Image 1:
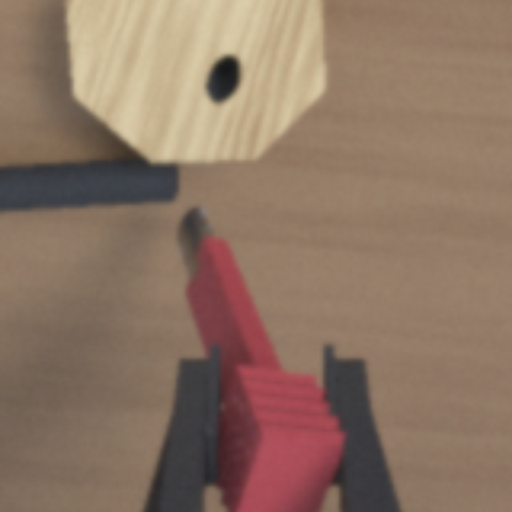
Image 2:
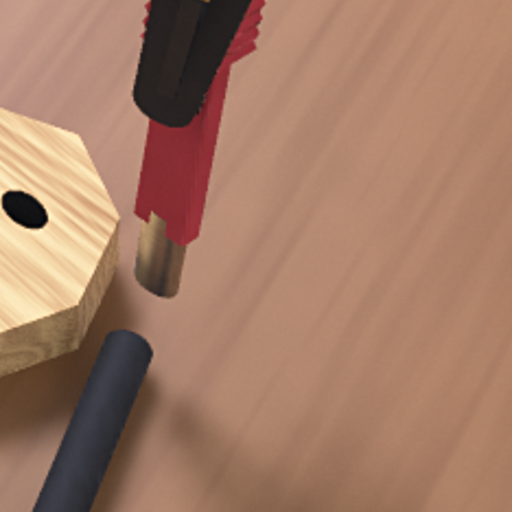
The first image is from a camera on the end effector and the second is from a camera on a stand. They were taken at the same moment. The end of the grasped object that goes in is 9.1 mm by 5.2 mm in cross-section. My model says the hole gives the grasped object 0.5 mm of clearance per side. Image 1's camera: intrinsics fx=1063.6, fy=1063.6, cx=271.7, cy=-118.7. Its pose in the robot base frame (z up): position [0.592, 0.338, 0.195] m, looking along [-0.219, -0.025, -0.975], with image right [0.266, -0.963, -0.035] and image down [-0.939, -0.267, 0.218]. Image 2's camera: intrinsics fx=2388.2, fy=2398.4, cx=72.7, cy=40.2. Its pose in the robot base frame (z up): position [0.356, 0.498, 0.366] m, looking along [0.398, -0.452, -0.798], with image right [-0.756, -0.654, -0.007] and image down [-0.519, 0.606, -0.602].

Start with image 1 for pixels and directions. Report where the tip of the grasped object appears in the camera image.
(191, 228)
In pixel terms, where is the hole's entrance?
(223, 79)
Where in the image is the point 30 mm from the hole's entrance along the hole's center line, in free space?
(208, 156)
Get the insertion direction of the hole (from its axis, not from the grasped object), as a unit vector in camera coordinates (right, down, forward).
[0.04, -0.22, 0.98]
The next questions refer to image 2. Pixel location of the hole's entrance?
(24, 209)
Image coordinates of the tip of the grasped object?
(155, 283)
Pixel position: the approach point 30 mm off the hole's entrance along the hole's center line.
(20, 109)
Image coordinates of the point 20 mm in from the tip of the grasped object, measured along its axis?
(171, 193)
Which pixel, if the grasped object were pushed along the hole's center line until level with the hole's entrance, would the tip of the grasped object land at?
(155, 294)
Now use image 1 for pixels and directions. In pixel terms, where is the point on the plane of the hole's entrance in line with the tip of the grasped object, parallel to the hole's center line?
(193, 217)
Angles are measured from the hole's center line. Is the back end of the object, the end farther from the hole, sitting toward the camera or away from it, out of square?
Toward the camera
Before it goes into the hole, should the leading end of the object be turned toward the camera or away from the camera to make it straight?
toward
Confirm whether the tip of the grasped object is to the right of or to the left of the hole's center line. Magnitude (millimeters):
0 mm
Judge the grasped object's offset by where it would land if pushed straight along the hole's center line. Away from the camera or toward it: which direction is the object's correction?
Toward the camera.
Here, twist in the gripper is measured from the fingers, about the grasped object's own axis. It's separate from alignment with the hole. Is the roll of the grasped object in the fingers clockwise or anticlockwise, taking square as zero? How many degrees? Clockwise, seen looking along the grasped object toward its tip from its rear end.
19° clockwise
